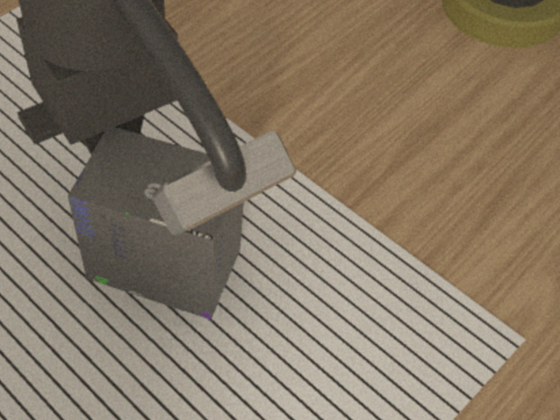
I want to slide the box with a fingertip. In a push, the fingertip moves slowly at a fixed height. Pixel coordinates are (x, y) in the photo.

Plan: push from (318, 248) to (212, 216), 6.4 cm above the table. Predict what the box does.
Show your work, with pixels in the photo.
In the photo, it goes mostly left.
The center of mass is at (161, 225). Projected to the push's height, it's at (159, 200).
The push's line passes through the center of mass.
Pushing left, through the center of mass, slides it with almost no turn.
Answer: It slides along with almost no turn.
